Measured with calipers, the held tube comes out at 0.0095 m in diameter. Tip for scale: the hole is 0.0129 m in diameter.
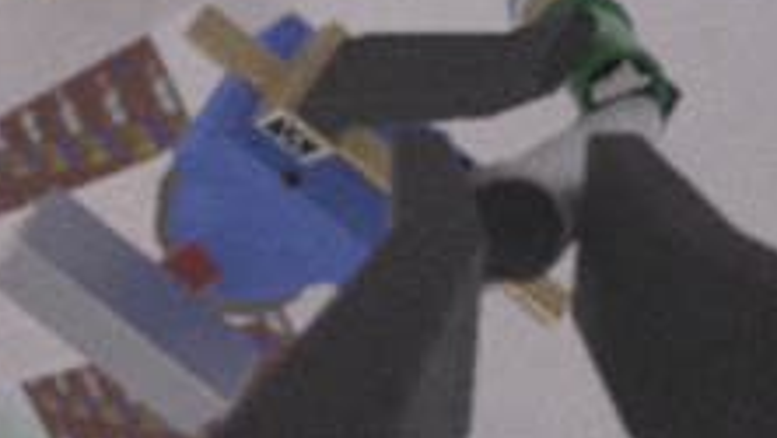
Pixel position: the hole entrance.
[621, 90]
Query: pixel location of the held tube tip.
[632, 122]
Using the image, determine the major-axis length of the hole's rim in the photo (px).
75
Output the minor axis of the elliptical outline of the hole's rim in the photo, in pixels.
67
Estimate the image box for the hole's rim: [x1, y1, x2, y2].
[584, 55, 657, 125]
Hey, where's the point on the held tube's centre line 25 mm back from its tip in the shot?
[622, 131]
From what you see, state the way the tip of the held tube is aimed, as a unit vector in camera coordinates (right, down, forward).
[0.31, -0.15, 0.94]
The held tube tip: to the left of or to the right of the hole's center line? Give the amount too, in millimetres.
0.6 mm left
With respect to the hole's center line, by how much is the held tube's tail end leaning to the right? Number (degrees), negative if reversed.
-17
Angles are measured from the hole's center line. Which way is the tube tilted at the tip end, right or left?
Right
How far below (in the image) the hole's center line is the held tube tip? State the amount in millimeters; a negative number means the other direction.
+1.8
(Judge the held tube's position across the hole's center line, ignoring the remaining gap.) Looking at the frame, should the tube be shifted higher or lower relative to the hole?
Higher
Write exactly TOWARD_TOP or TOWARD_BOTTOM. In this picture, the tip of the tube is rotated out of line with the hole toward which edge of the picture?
TOWARD_BOTTOM
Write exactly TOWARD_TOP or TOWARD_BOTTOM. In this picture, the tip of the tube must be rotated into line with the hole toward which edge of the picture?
TOWARD_TOP
